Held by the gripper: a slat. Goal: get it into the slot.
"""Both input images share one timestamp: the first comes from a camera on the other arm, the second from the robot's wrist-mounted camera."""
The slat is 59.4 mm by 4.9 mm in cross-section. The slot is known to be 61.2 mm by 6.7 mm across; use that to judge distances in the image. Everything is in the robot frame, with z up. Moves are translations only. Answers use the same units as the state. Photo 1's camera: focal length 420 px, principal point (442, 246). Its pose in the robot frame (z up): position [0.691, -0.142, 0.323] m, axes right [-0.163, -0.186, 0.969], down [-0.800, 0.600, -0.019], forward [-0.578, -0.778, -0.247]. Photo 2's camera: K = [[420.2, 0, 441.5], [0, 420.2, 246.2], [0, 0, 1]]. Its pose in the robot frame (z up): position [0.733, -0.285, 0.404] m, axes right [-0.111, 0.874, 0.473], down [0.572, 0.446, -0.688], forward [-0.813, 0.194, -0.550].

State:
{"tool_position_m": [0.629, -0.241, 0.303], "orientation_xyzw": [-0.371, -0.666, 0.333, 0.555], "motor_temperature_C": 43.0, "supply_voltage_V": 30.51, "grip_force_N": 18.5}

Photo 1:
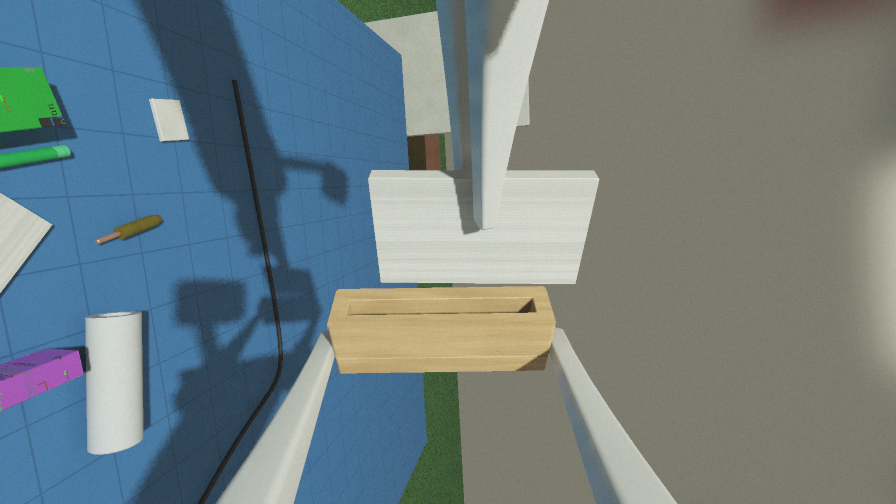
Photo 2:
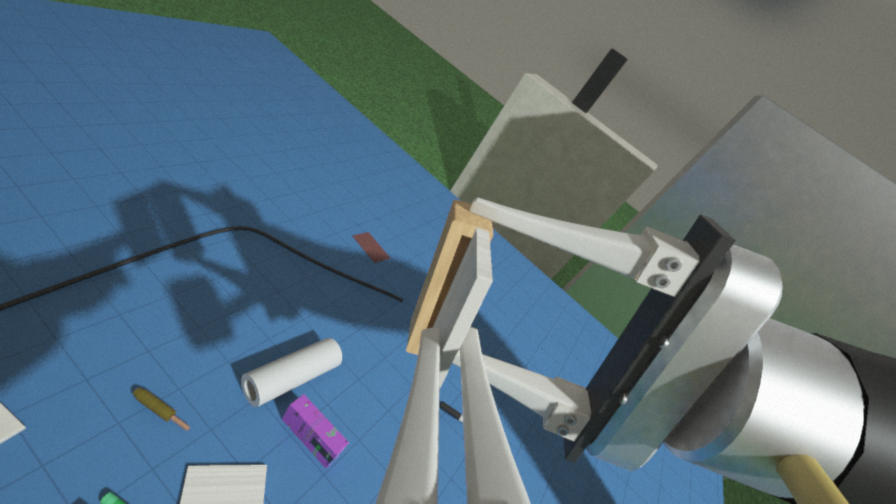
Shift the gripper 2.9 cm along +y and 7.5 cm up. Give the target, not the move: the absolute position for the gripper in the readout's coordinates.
[0.629, -0.212, 0.378]
